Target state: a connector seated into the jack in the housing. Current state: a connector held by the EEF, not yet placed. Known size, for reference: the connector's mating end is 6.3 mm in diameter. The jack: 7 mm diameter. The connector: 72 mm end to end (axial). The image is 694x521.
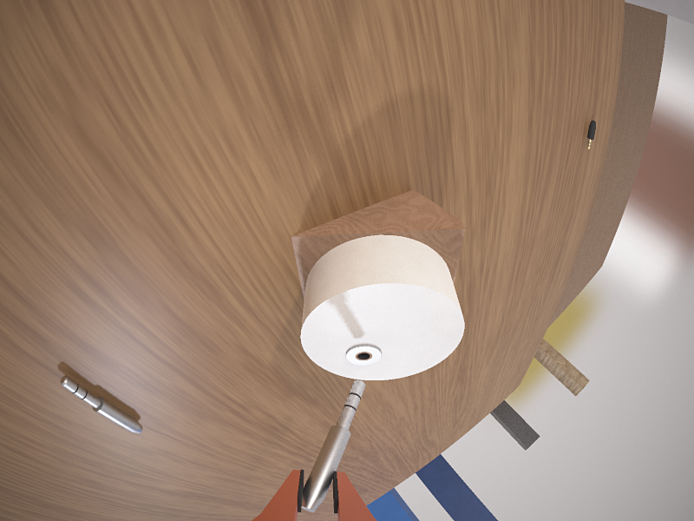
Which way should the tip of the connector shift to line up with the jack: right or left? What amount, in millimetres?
Right, 2.4 mm

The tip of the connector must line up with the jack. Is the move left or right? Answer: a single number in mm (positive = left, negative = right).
-2.4

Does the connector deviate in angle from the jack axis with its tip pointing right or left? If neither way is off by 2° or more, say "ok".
Right

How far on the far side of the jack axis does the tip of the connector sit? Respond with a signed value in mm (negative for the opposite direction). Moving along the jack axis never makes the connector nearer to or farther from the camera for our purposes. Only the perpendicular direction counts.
-0.9

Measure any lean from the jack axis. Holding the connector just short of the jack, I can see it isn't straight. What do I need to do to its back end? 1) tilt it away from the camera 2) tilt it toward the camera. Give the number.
1

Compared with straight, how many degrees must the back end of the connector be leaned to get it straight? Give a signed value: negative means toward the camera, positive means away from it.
+7°

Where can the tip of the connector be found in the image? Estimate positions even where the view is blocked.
(360, 382)

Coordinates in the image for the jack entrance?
(363, 356)

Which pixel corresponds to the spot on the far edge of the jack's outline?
(363, 359)

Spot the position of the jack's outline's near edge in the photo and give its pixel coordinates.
(363, 352)

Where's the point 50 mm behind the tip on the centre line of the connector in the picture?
(325, 467)

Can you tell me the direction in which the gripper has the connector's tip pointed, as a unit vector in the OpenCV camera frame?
[0.33, -0.55, 0.76]

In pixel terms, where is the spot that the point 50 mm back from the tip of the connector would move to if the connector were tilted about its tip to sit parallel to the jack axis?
(363, 475)

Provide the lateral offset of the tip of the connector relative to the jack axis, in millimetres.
2.6 mm
